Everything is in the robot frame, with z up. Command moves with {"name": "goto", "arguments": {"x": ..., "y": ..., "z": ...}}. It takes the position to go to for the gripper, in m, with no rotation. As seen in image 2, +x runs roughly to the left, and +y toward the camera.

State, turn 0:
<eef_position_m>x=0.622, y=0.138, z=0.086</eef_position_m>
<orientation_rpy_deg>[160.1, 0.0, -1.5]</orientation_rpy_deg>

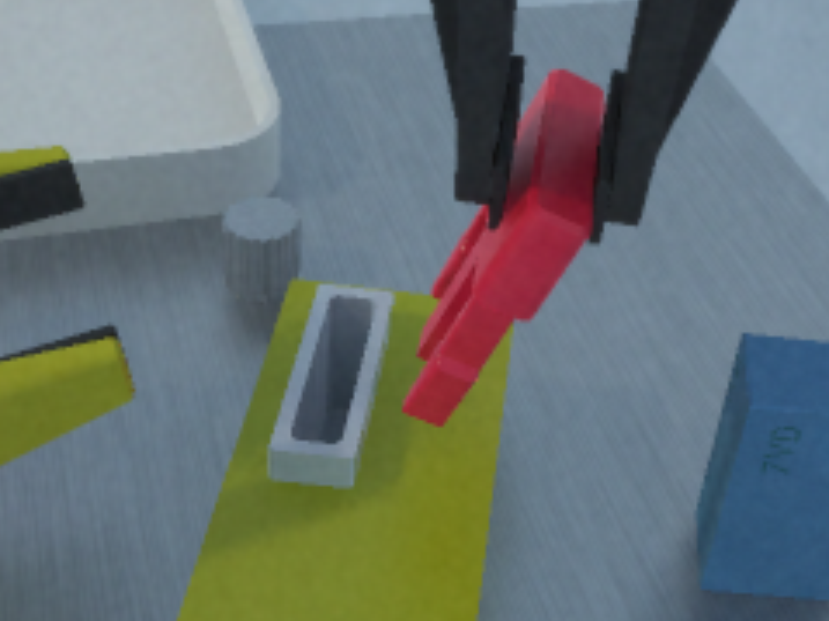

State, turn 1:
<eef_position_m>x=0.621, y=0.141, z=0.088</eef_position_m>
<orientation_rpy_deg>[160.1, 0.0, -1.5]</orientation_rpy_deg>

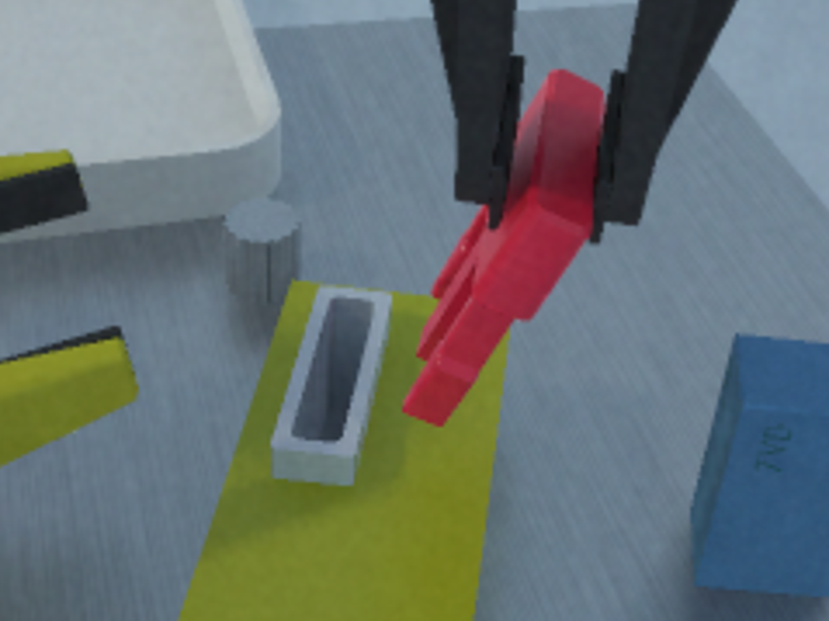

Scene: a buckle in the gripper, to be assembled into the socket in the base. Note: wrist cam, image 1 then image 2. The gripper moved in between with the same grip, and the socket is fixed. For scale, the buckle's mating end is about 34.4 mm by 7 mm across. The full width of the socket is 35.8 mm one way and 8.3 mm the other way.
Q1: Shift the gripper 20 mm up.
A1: {"name": "goto", "arguments": {"x": 0.621, "y": 0.141, "z": 0.108}}
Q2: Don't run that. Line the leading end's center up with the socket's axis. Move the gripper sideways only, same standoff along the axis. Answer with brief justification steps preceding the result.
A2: Now at x=0.621, y=0.141, z=0.088
Move by x=0.018, y=-0.007, z=0.000
x: 0.621 + 0.018 = 0.639
y: 0.141 - 0.007 = 0.134
z: 0.088 + 0.000 = 0.088
=> {"name": "goto", "arguments": {"x": 0.639, "y": 0.134, "z": 0.088}}
